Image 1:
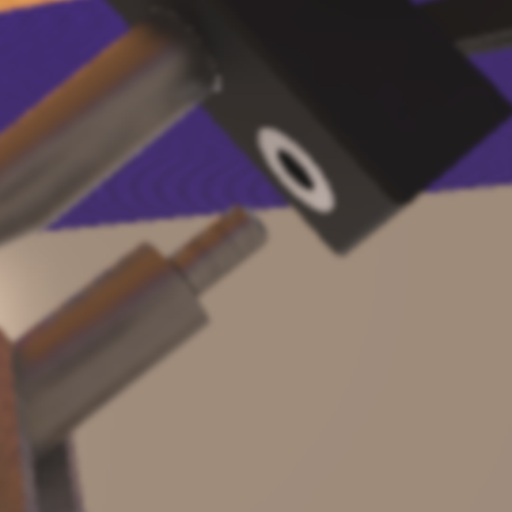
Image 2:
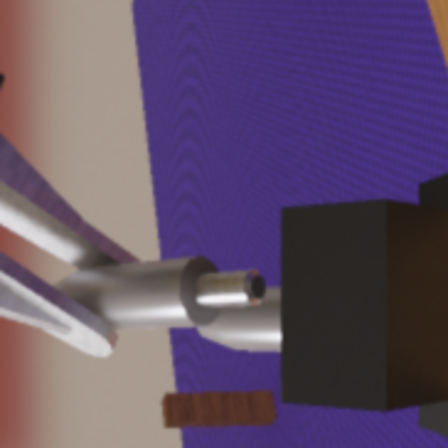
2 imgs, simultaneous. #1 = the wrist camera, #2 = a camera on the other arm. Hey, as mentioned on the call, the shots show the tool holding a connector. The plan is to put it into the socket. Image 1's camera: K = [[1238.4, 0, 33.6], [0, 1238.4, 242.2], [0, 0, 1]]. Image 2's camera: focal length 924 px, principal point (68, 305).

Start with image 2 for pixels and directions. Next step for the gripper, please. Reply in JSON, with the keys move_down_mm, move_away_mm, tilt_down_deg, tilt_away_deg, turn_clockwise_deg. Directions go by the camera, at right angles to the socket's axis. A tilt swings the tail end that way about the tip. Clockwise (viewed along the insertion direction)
{"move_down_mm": 5.2, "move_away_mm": 1.8, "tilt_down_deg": -2, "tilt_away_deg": -2, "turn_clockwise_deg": 0}
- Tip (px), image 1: (255, 220)
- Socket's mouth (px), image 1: (295, 169)
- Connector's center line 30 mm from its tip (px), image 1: (36, 391)
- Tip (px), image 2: (258, 287)
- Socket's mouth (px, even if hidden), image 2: (316, 321)
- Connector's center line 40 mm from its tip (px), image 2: (78, 299)
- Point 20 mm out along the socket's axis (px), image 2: (206, 320)
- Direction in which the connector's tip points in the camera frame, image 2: [0.69, -0.04, -0.73]
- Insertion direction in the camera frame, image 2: [0.71, 0.00, -0.70]
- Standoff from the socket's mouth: 9 mm
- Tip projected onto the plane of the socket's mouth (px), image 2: (310, 286)
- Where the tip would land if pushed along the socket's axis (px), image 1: (316, 169)
